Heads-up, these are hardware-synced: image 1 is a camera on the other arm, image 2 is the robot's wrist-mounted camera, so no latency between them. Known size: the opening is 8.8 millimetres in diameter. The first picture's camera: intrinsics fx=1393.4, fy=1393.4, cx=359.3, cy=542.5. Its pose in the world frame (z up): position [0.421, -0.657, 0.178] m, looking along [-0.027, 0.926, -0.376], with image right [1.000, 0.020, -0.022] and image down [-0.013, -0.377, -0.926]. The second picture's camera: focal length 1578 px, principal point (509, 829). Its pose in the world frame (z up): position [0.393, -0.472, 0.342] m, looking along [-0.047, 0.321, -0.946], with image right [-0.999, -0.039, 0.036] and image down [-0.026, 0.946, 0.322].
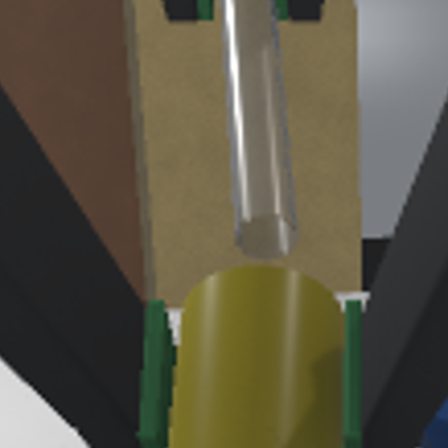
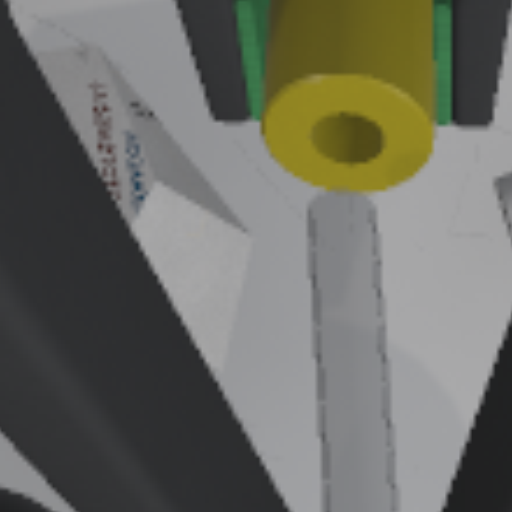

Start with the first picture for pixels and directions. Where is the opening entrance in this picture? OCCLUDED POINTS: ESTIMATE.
(263, 321)

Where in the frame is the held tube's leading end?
(266, 237)

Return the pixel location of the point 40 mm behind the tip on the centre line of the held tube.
(250, 35)

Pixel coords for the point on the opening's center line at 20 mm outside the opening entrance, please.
(270, 207)

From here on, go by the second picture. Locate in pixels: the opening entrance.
(347, 139)

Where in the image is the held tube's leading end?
(341, 212)

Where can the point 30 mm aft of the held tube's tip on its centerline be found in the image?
(357, 447)

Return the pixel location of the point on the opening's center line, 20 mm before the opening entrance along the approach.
(340, 286)

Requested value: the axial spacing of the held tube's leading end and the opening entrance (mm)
11.9 mm

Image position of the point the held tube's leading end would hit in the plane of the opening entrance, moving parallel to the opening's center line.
(345, 124)

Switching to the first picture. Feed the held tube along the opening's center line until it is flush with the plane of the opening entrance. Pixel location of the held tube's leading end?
(262, 307)

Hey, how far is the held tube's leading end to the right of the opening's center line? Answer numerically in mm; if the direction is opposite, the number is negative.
-0.2

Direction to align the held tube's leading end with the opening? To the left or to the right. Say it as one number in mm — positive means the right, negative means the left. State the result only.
0.2

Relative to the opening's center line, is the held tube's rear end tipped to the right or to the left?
Left

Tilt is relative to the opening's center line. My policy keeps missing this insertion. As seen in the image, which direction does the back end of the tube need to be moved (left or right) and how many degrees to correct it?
Right, 6 degrees
